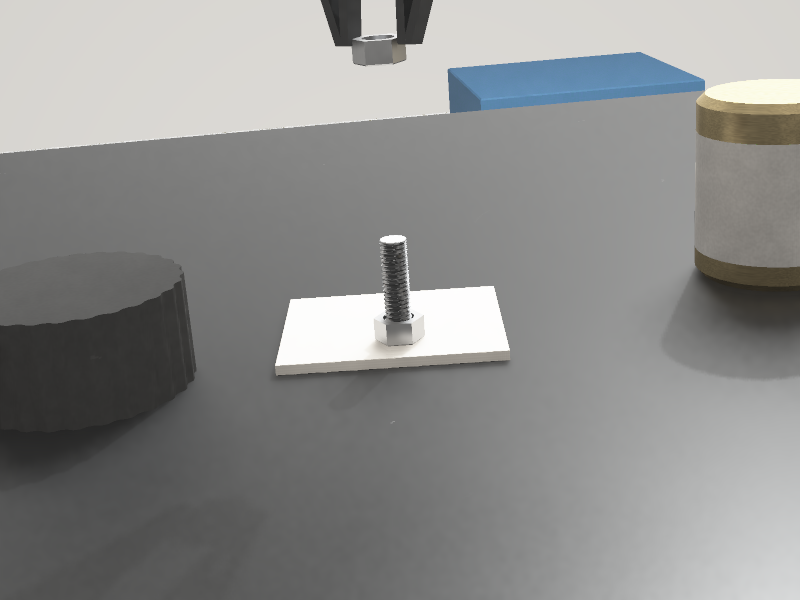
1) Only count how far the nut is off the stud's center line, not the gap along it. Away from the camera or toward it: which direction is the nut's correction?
Toward the camera.
